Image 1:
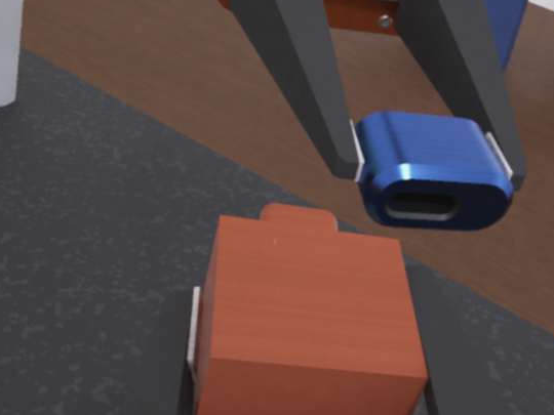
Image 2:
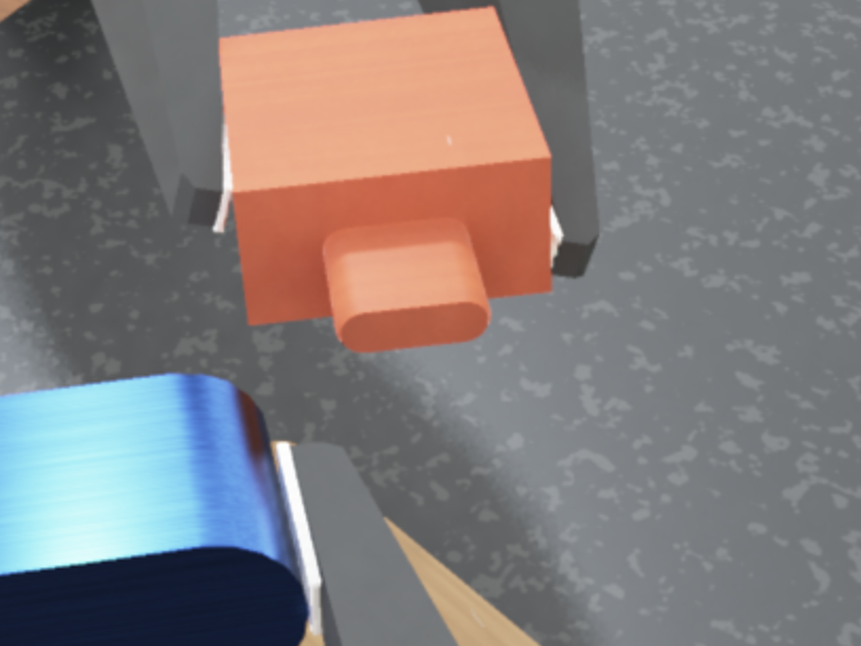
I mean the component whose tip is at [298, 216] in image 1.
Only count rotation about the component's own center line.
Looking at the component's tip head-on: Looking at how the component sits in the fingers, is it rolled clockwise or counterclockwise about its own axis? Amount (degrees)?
Counterclockwise, 17°
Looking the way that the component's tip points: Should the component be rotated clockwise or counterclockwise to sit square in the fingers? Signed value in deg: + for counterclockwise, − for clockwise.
17
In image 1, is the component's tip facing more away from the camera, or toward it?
Away
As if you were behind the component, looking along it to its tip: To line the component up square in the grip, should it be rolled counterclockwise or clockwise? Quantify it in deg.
Counterclockwise, 17°
